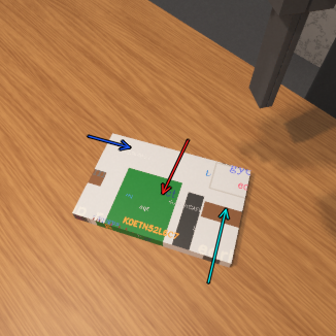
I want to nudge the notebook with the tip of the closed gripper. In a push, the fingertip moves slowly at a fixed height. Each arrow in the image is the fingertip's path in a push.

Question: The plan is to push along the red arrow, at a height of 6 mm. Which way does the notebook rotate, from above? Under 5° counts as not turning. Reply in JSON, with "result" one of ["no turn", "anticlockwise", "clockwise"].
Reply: {"result": "no turn"}
